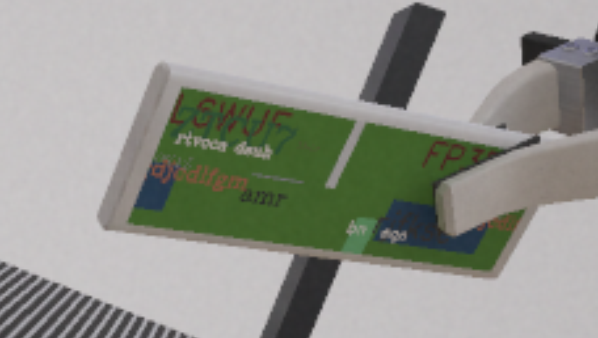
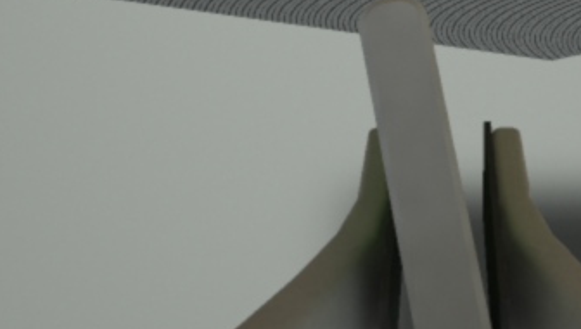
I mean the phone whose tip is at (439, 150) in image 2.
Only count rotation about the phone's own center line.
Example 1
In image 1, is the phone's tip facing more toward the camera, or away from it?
Toward
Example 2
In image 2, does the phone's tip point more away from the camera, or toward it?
Away
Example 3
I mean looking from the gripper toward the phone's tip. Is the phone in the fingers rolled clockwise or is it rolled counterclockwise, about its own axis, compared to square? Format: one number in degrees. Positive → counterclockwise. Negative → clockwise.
12
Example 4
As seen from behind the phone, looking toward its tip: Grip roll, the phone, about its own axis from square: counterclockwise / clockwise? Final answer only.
Counterclockwise
